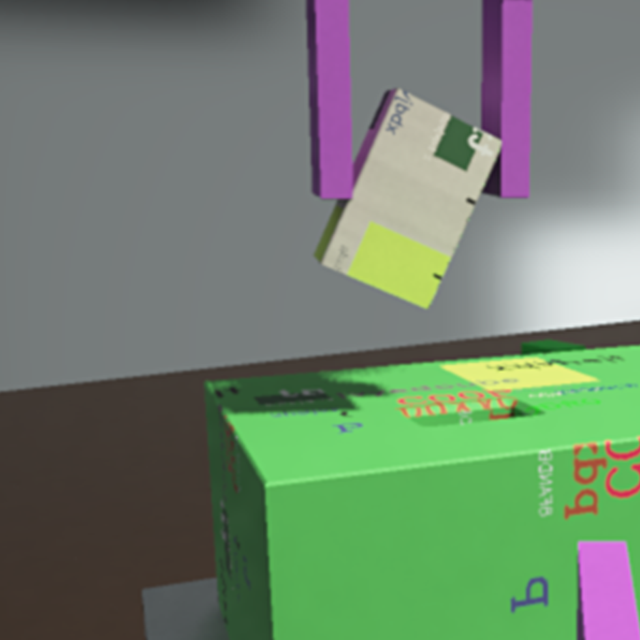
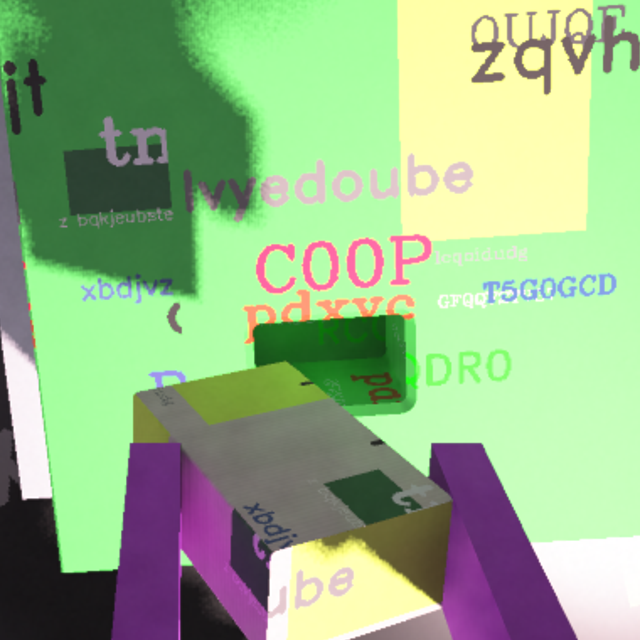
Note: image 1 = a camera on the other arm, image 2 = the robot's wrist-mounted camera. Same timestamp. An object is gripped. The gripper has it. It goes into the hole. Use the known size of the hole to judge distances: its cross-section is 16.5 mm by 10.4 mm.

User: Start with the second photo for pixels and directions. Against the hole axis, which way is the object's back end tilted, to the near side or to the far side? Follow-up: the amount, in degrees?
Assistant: far side, 9 degrees
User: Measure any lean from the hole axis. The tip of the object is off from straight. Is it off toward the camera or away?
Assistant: toward
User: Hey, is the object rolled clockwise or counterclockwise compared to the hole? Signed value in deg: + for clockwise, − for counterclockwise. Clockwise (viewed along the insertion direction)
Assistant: 4
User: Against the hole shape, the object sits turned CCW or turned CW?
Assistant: CW
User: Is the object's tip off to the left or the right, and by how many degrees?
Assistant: The left, 24°
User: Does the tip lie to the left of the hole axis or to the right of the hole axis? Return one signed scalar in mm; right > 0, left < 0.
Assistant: -13
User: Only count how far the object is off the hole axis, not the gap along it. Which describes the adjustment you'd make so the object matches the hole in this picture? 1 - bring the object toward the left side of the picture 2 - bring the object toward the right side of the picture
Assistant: 2
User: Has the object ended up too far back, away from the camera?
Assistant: No
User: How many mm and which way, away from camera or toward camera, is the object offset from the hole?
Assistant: 5 mm toward the camera.
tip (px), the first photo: (370, 282)
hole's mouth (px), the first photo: (472, 412)
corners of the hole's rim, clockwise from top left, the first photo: (405, 410), (512, 400), (540, 413), (427, 425)
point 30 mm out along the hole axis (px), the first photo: (467, 197)
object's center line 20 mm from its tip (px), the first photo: (430, 147)
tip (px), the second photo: (212, 423)
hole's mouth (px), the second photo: (331, 366)
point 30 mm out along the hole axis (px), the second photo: (377, 511)
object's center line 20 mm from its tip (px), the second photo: (330, 546)
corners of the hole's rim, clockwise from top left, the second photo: (252, 327), (406, 316), (408, 405), (258, 415)
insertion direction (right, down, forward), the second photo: [0.01, -0.28, 0.96]
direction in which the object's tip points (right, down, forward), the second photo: [-0.42, -0.31, 0.85]
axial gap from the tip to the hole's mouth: 19 mm
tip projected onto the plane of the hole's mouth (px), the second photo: (209, 345)
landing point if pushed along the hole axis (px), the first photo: (375, 416)
